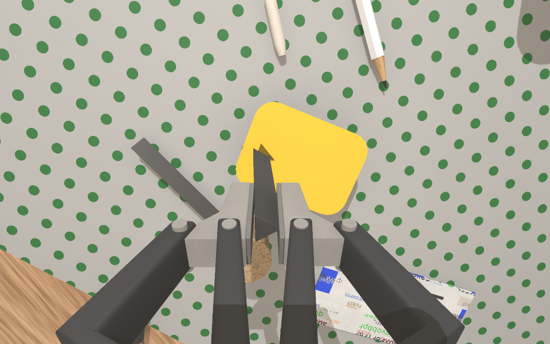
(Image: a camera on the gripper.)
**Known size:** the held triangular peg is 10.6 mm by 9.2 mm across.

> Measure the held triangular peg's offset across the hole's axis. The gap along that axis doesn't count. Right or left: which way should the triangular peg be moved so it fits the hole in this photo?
right

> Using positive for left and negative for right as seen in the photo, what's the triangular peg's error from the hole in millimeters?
+2.5 mm

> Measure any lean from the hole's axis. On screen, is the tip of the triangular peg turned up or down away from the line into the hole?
up

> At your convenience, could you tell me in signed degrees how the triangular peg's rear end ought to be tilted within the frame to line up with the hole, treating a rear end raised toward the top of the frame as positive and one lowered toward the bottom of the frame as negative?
+11°

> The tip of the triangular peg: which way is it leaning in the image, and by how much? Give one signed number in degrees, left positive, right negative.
2°

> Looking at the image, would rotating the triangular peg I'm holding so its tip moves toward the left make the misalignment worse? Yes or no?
Yes

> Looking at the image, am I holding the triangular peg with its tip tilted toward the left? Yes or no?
Yes

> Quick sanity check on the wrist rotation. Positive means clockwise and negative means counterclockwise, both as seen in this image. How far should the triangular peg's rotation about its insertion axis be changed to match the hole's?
21°

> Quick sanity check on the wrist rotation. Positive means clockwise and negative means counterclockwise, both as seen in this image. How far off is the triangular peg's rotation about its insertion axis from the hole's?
-21°

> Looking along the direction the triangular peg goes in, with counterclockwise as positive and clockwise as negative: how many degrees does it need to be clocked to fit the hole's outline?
-21°
